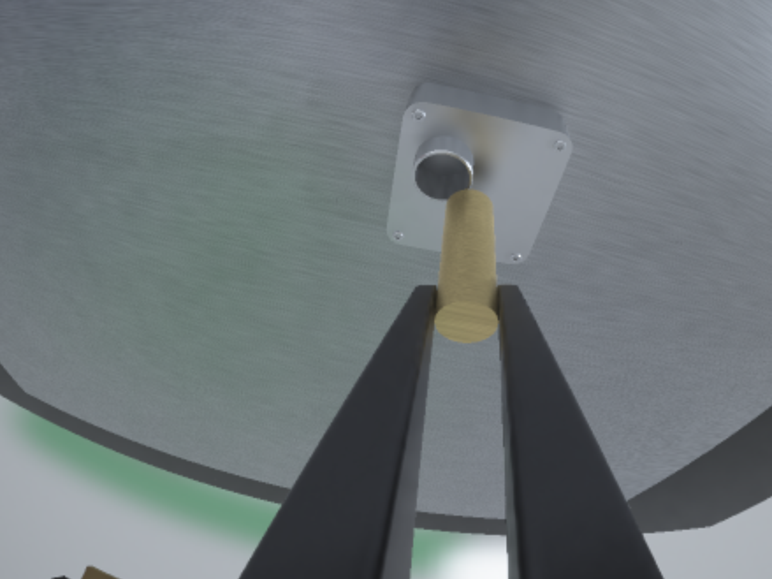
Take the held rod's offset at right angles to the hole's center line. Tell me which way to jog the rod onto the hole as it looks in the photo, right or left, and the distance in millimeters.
Left, 11.1 millimeters
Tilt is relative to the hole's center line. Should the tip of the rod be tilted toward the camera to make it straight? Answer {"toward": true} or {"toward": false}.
{"toward": true}
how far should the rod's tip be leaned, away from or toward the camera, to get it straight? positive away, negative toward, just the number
-2.7°
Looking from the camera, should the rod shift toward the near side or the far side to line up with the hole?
Near side
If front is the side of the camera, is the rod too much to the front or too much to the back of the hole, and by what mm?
Too much to the back, 11.9 mm.
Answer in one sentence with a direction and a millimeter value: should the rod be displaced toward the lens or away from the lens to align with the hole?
It should be displaced 11.9 mm toward the lens.
